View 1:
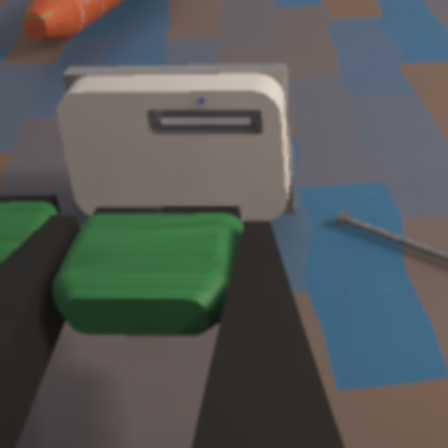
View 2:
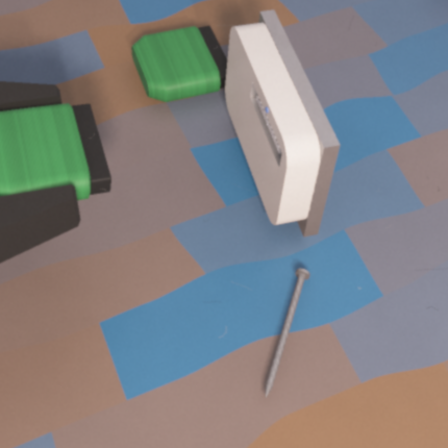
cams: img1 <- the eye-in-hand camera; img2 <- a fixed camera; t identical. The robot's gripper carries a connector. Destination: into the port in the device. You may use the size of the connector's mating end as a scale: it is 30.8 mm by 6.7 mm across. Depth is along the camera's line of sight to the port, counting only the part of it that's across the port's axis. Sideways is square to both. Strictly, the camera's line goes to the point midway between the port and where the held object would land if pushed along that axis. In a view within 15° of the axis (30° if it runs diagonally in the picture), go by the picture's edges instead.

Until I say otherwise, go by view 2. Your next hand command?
Swing the connector's rear end 5.7 degrees farther from the camera, pivoting on its leading end. Shift the connector 1.6 mm down in the image and 5.7 mm farther from the camera. Then guide it straight in.
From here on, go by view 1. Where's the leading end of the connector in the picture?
(168, 219)
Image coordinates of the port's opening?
(204, 122)
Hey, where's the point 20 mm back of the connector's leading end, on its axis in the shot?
(150, 272)
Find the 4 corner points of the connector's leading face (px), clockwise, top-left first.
(95, 206), (240, 204), (242, 232), (100, 234)
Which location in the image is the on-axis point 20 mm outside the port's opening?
(190, 160)
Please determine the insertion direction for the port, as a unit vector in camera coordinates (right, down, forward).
[-0.02, -0.44, 0.90]
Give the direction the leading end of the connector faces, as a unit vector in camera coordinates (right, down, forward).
[-0.06, -0.36, 0.93]
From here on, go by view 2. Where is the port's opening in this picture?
(265, 123)
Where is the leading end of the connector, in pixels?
(100, 146)
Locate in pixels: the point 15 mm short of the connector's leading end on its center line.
(49, 153)
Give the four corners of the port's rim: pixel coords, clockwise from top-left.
(252, 81), (282, 152), (279, 168), (250, 97)
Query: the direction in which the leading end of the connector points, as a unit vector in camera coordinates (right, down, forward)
[0.94, -0.11, 0.32]
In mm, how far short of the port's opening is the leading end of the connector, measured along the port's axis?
53.8 mm
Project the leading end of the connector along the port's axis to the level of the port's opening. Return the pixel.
(269, 117)
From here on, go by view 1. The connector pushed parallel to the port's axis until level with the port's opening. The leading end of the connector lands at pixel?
(211, 104)
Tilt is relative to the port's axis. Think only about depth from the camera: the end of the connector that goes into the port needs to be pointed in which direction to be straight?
Toward the camera
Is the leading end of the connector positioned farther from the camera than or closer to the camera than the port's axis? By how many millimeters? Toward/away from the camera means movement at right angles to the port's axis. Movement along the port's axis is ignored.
5.9 mm closer
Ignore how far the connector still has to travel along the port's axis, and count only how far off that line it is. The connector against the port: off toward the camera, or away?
toward the camera
